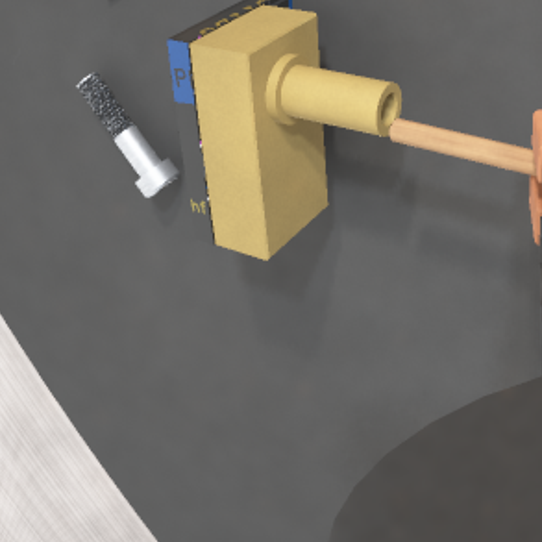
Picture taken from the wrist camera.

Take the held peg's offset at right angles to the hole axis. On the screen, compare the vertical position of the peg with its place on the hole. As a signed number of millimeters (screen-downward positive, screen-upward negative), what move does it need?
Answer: -3.6 mm
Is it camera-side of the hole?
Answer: Yes.
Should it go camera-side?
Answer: No.
